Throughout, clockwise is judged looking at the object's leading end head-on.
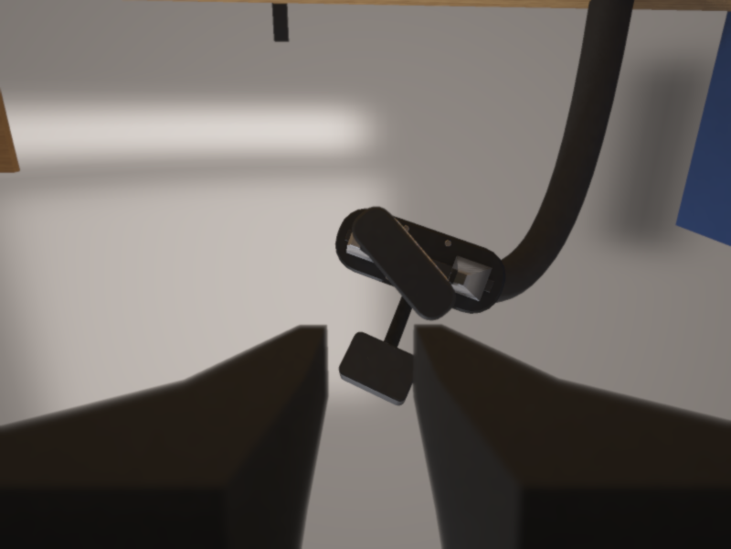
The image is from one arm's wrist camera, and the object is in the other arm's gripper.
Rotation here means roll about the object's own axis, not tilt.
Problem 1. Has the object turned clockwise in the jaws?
yes
